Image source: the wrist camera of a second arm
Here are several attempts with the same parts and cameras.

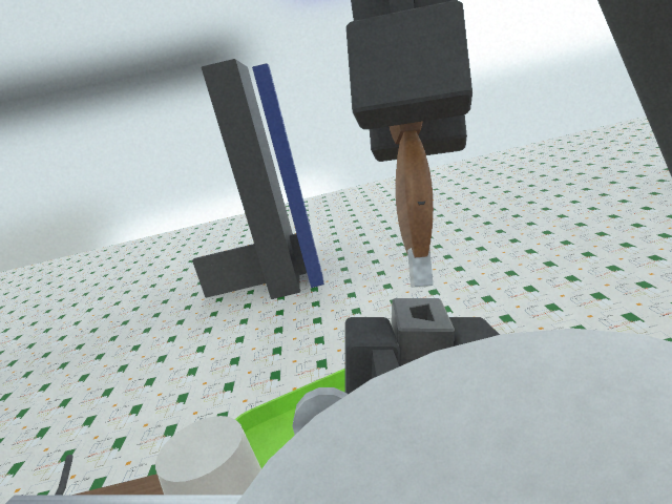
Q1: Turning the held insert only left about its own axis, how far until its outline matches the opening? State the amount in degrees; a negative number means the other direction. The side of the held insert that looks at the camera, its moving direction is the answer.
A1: 3
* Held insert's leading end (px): [421, 286]
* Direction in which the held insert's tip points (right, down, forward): [0.07, 0.99, -0.12]

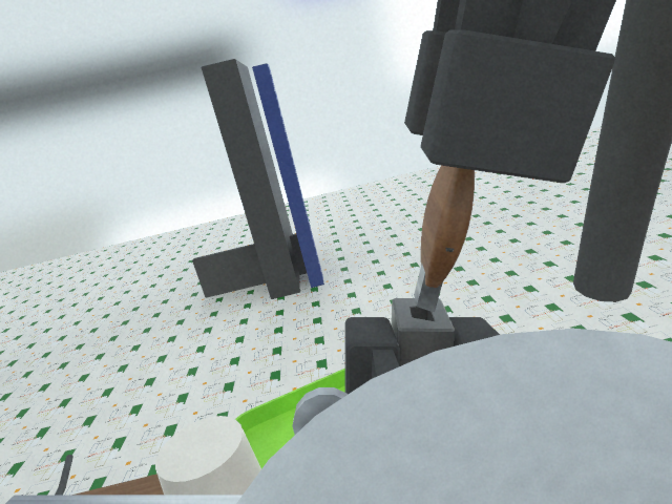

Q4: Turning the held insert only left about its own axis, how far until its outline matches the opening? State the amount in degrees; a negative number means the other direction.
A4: 1
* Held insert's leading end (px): [423, 302]
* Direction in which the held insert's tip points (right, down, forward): [-0.14, 0.89, 0.43]

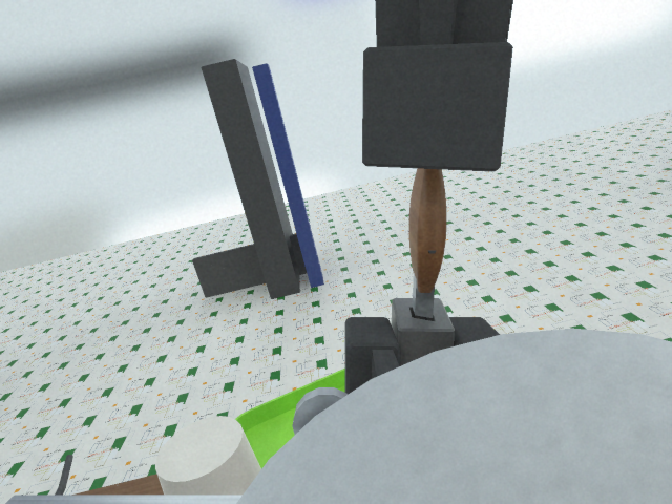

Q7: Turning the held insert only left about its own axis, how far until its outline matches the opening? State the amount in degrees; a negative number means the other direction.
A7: 0
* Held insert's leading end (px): [421, 311]
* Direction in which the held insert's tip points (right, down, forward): [0.01, 0.95, 0.32]

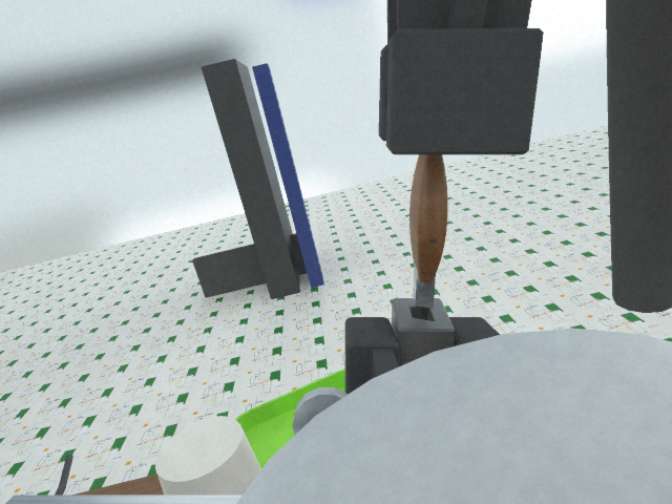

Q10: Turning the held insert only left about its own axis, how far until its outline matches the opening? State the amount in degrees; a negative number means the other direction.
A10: 0
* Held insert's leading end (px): [422, 301]
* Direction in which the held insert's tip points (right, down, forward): [0.00, 0.95, 0.32]
